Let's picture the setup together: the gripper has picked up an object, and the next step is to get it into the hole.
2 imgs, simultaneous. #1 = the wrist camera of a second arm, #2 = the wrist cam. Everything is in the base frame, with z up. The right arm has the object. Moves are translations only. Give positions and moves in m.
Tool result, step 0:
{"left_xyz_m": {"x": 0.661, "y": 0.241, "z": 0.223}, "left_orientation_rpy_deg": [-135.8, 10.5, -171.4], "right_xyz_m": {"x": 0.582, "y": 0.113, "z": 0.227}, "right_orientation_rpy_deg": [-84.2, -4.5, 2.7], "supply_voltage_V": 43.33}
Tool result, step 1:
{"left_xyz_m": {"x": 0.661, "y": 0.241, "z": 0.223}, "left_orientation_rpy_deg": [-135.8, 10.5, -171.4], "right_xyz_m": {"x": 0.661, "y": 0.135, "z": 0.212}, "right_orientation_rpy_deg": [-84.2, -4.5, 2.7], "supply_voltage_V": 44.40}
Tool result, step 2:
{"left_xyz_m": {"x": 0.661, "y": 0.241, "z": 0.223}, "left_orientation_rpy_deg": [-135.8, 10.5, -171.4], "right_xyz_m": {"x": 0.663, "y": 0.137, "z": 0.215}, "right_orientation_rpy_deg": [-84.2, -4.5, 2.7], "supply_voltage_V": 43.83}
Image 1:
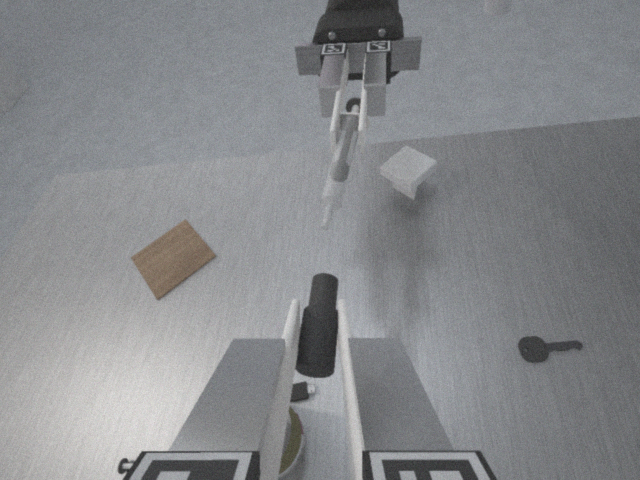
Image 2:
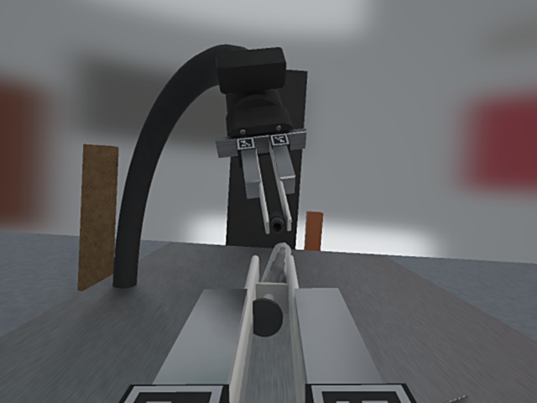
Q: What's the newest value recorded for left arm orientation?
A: [-135.8, 10.5, -171.4]
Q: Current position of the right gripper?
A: {"x": 0.663, "y": 0.137, "z": 0.215}
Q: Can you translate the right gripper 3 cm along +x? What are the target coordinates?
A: {"x": 0.693, "y": 0.137, "z": 0.215}
